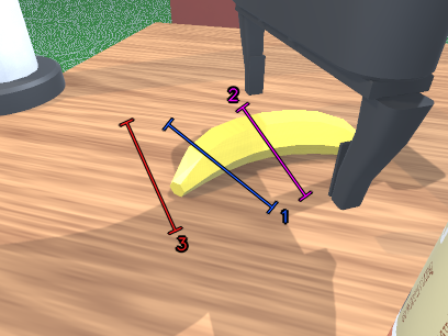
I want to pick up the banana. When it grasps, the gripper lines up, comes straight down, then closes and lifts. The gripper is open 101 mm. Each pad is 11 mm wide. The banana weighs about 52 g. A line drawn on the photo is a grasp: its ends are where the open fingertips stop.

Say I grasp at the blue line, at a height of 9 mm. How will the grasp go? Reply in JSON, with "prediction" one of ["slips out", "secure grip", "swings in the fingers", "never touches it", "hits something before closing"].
{"prediction": "secure grip"}
